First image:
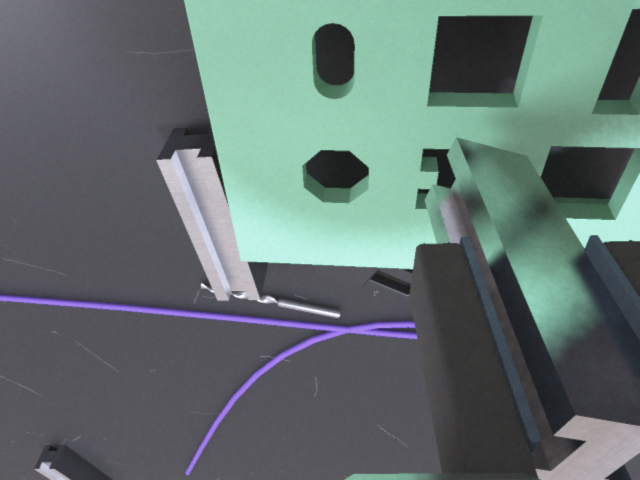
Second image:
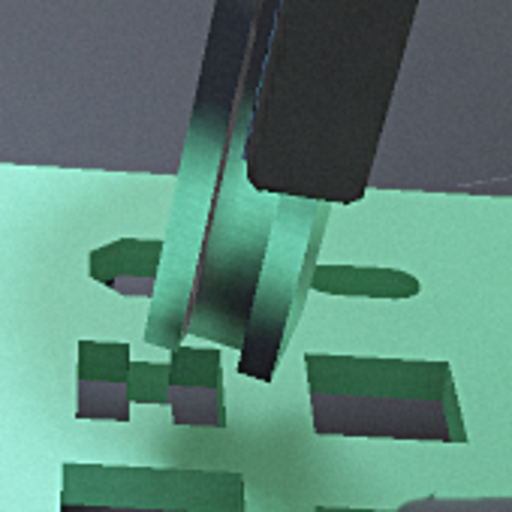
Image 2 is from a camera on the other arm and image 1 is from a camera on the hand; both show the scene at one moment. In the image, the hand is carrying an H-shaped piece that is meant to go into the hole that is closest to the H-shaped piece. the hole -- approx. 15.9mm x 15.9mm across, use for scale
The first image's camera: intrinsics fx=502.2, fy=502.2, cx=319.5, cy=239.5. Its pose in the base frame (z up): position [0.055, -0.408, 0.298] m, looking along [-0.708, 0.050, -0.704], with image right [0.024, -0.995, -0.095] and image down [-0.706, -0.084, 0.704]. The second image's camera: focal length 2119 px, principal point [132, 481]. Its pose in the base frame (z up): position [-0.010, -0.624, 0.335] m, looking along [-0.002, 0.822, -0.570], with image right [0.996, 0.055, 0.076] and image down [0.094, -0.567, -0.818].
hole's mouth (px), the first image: [457, 181]
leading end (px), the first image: [474, 178]
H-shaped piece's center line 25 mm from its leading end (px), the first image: [513, 270]
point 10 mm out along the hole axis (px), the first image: [462, 213]
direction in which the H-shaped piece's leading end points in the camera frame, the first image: [0.00, -0.64, 0.77]
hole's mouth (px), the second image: [150, 382]
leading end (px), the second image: [224, 326]
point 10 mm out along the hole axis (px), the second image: [158, 302]
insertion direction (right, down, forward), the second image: [-0.08, 0.82, 0.57]
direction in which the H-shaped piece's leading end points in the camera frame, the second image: [-0.17, 0.75, 0.64]
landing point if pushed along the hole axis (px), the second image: [216, 392]
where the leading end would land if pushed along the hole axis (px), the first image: [469, 152]

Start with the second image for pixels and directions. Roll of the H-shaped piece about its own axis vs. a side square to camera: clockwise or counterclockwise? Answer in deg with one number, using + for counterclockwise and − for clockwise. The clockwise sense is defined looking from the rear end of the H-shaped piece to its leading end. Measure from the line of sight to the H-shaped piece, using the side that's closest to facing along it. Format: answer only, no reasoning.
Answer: -8

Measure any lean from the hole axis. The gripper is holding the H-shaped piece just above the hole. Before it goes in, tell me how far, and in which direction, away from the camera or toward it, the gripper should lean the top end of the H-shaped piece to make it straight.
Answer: 5 degrees, away from the camera

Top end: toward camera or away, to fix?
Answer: away

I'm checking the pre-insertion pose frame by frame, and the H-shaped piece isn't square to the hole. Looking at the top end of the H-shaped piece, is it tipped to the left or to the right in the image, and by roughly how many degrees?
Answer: To the right, about 6°

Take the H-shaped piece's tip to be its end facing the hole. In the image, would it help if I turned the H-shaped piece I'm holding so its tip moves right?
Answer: Yes

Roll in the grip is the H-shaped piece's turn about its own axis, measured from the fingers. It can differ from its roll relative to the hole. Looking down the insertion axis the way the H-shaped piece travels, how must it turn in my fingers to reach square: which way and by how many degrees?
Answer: Counterclockwise, 17 degrees

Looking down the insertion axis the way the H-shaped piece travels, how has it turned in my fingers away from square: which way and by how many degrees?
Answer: Clockwise, 17 degrees

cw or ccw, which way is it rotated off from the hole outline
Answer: cw

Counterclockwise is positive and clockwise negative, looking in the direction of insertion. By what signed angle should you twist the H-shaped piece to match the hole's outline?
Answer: +17°

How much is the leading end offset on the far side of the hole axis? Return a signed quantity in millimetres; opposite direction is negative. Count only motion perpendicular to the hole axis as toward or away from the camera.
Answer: -1

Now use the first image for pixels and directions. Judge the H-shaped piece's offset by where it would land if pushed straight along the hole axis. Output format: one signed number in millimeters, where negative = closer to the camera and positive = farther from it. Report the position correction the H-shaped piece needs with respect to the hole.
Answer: 7

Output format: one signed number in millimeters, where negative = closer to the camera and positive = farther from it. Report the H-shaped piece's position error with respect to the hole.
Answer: -7
